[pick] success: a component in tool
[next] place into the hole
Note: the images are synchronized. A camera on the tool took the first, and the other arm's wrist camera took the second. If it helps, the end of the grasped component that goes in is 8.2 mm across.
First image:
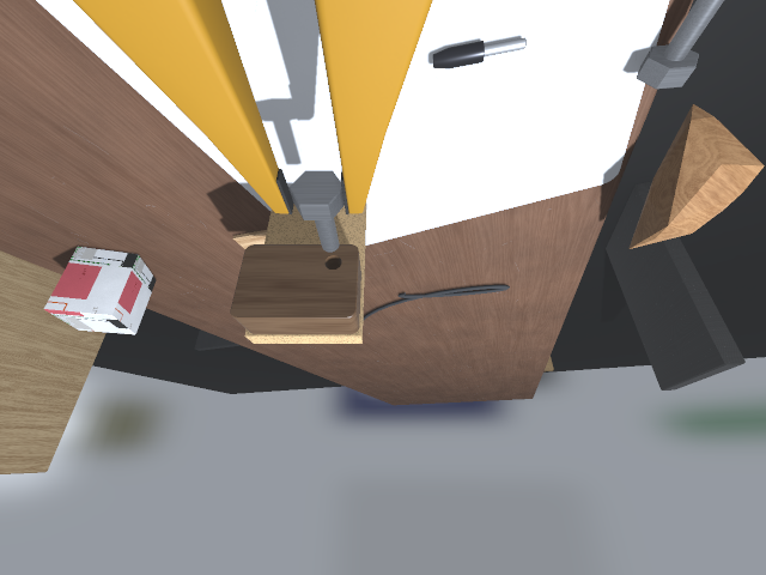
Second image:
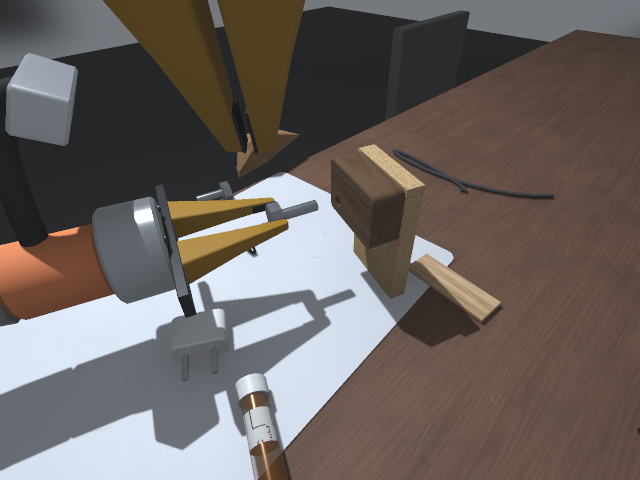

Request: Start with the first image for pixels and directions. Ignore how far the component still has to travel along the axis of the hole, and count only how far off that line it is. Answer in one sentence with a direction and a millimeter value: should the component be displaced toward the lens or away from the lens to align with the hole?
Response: It should be displaced 1.5 mm away from the lens.
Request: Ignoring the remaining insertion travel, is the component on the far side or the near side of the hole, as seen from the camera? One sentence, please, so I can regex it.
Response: It is on the near side.
